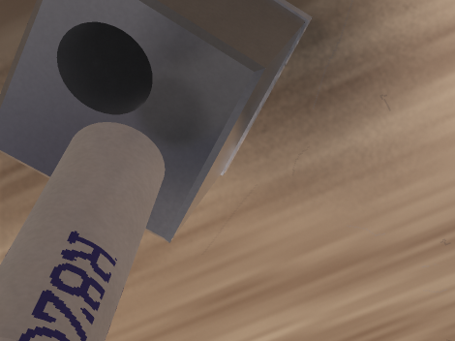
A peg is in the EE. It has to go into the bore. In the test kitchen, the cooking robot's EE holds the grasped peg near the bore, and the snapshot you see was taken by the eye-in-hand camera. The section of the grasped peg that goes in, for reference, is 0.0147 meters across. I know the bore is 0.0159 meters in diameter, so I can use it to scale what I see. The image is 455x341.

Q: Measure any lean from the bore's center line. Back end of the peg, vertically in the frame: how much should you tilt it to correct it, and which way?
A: 8°, up

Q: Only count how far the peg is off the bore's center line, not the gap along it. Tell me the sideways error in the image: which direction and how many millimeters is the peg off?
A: Right, 4.4 mm

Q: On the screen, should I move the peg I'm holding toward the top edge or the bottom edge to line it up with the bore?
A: top

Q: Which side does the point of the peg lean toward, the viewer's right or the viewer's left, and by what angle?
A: The viewer's left, 8°
